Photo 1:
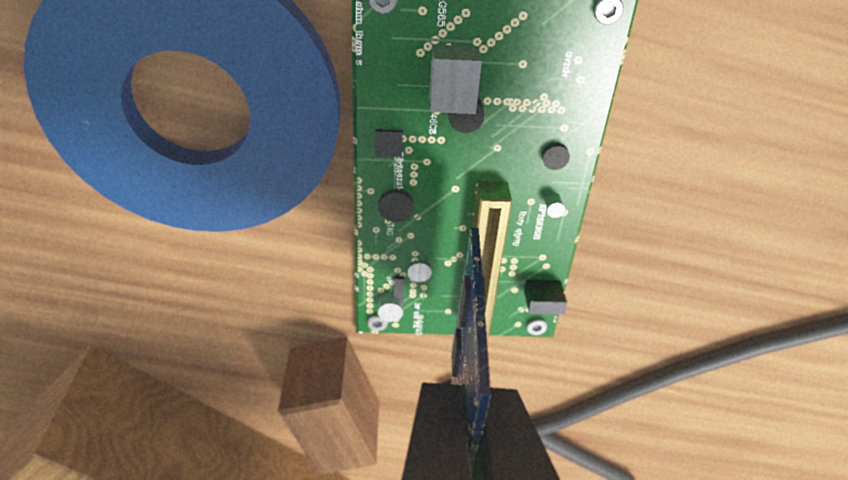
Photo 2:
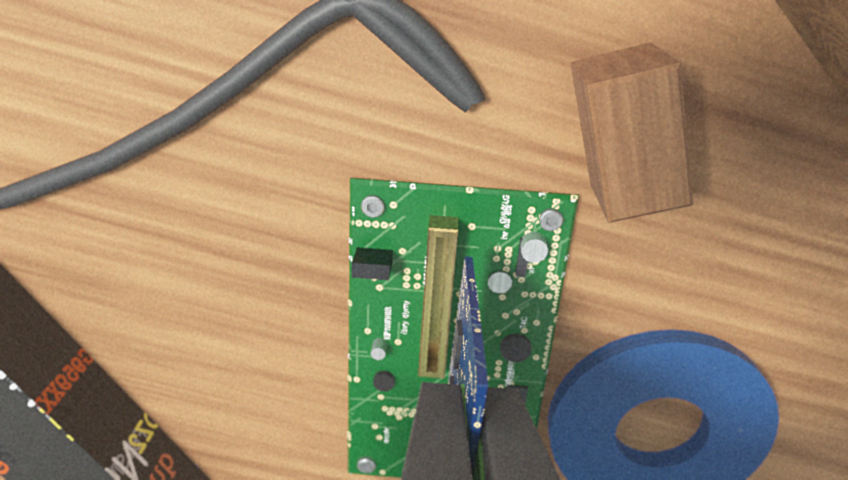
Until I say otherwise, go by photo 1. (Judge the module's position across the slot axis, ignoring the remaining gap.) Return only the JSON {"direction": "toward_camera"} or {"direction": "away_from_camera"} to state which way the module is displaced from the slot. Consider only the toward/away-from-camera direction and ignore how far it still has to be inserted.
{"direction": "toward_camera"}
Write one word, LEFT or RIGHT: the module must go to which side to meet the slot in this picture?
RIGHT
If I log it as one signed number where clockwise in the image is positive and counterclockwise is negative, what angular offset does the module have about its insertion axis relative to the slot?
2°
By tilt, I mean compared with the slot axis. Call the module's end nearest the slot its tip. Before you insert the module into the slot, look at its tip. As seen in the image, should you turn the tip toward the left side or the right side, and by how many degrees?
The left side, 3 degrees
